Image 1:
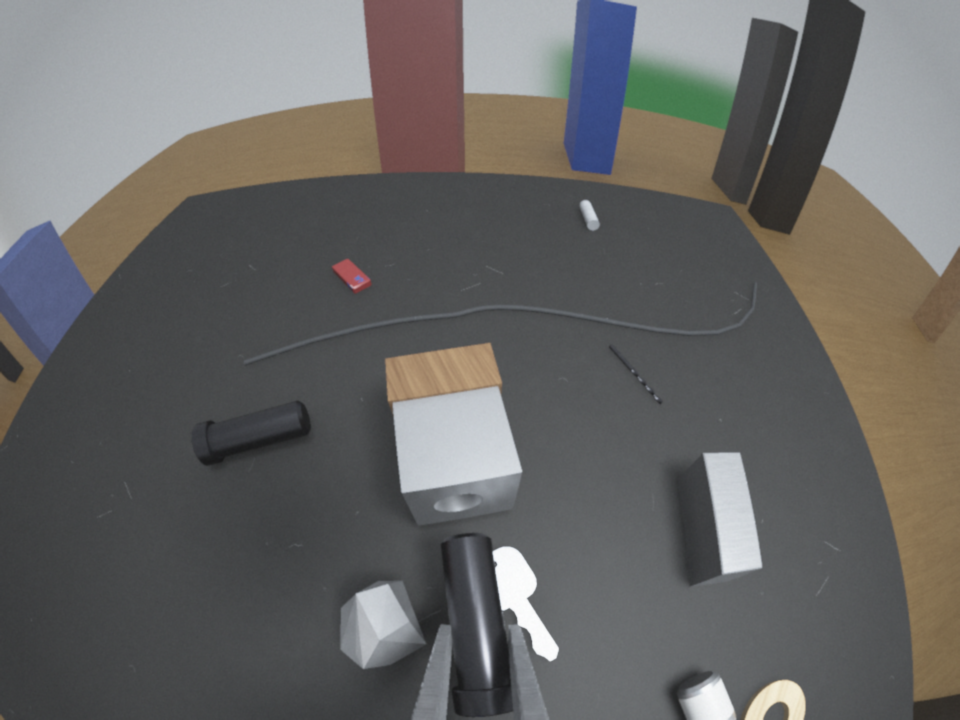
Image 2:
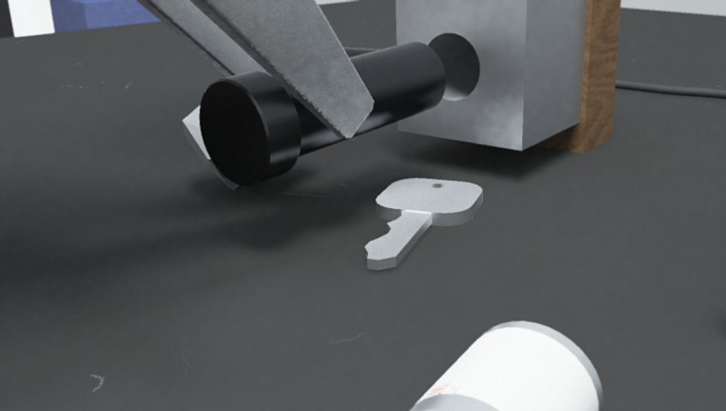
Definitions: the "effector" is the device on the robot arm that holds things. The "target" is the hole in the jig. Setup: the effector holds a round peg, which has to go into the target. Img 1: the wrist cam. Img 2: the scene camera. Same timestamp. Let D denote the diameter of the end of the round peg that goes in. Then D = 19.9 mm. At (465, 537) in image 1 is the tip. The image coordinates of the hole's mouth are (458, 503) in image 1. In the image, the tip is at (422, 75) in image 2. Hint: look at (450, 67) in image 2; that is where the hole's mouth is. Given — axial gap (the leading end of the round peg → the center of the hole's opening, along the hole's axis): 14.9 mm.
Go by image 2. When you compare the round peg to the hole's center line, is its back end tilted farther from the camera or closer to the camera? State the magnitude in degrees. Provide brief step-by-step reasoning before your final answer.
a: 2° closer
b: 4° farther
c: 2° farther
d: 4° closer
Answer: If it were straight, the round peg would be seen about 36° from end-on
It's seen about 40° from end-on
Its back end leans 40 - 36 = 4° farther from the camera, so its tip points closer to the camera
So: b
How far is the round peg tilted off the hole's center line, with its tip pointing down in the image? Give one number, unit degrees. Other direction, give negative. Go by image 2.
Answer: 0
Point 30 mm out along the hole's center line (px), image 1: (472, 574)
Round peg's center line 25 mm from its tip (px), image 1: (473, 599)
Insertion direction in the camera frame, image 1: [-0.20, -0.75, 0.63]
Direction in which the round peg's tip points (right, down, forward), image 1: [-0.13, -0.78, 0.61]
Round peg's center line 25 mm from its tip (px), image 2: (363, 93)
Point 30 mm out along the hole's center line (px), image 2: (390, 84)
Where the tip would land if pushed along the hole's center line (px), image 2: (450, 67)
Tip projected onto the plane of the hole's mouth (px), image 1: (458, 503)
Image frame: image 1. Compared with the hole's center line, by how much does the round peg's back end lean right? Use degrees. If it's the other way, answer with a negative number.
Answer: -4
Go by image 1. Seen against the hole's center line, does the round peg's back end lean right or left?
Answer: Left
